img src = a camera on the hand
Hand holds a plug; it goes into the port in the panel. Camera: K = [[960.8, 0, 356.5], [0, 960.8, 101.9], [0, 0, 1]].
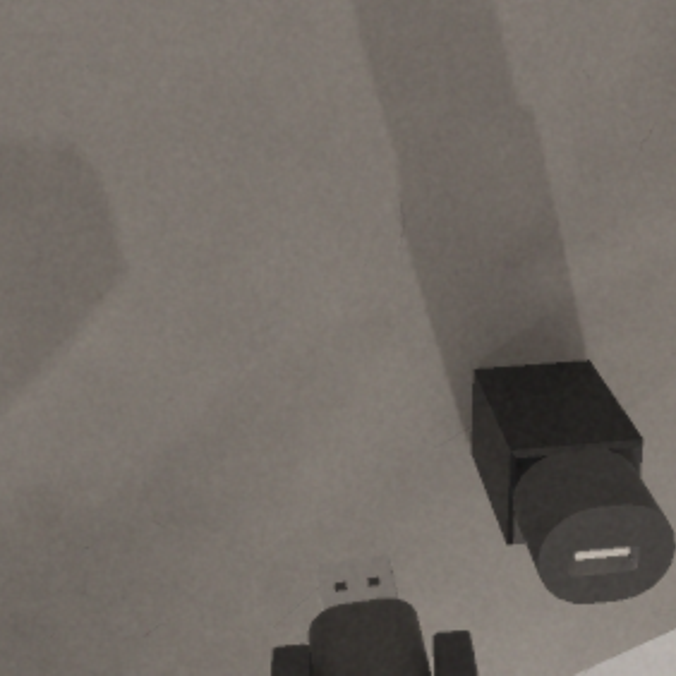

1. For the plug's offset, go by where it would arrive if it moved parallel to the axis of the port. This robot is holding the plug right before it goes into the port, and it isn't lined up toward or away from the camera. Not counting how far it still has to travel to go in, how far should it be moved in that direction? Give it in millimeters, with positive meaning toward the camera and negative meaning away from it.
-17.6 mm
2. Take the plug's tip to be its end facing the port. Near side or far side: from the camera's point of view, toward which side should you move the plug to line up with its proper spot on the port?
Far side
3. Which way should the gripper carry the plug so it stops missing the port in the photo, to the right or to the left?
It should carry it to the right.
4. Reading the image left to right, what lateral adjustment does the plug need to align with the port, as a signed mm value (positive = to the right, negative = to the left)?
+40.4 mm
